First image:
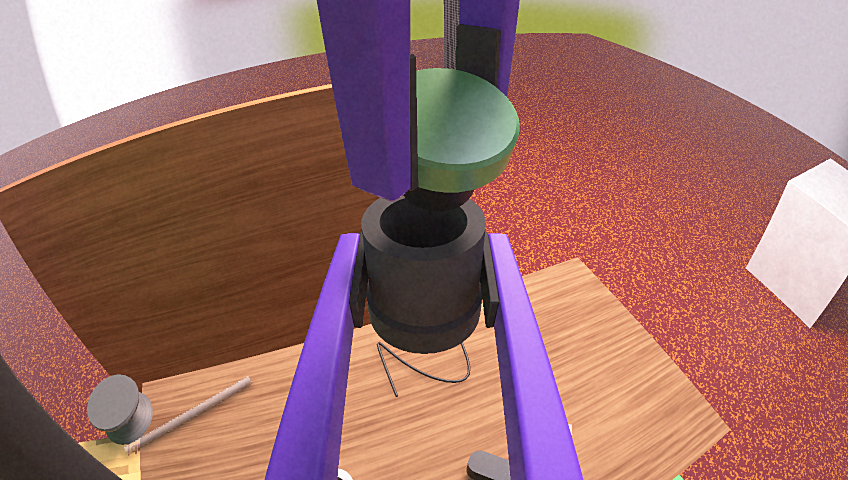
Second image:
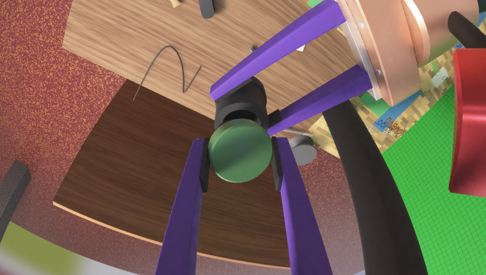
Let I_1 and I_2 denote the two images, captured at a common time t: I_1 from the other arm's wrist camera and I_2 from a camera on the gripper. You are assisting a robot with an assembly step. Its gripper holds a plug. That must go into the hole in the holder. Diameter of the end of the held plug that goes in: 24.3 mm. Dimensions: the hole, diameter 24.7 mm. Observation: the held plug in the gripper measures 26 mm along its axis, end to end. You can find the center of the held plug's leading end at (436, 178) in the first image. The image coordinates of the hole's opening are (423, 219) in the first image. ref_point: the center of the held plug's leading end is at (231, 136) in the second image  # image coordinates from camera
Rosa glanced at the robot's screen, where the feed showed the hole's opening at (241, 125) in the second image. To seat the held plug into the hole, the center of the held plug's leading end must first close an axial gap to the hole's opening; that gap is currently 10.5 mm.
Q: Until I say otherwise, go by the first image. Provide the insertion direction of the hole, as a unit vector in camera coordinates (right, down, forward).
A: [0.01, 0.78, 0.63]
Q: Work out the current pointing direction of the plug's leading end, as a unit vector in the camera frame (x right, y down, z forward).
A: [-0.08, 0.48, 0.87]
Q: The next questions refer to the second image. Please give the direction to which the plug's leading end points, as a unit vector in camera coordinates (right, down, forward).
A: [-0.27, -0.39, 0.88]
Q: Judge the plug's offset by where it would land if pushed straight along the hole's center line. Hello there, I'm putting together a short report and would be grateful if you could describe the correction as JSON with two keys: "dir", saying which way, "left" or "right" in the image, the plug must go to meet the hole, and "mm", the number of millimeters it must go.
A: {"dir": "right", "mm": 6.1}
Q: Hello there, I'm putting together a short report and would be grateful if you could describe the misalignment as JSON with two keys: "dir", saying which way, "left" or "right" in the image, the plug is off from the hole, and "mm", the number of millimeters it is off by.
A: {"dir": "left", "mm": 6.1}
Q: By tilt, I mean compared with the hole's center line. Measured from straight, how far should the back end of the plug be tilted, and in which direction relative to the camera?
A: 18°, away from the camera
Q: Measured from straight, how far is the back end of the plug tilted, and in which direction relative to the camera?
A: 18°, toward the camera
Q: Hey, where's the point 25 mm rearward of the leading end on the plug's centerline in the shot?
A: (242, 155)
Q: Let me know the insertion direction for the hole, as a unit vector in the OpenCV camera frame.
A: [-0.02, -0.66, 0.75]
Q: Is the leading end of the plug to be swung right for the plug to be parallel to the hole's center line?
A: yes
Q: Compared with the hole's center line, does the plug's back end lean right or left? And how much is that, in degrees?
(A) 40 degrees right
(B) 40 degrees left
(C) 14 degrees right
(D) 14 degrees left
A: C
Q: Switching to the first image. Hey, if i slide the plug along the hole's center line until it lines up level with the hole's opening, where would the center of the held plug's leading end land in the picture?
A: (435, 209)
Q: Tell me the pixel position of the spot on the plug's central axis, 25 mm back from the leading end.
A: (447, 112)
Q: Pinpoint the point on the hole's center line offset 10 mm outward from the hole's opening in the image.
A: (423, 189)
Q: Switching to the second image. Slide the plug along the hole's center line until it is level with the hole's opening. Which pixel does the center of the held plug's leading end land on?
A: (231, 125)
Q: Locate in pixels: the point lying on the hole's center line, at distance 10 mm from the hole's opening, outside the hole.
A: (241, 135)
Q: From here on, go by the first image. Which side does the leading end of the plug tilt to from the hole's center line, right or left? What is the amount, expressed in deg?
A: left, 5 degrees
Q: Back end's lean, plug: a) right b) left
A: a
